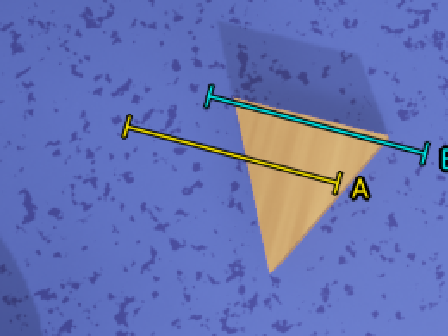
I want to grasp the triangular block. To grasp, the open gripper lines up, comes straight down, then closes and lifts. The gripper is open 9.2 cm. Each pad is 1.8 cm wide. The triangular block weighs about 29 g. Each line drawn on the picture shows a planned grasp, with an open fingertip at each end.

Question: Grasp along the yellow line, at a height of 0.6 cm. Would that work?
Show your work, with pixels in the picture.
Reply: Open fingertips: (126, 126) and (337, 183)
Way in: a finger hits the triangular block at (343, 165).
Answer: No
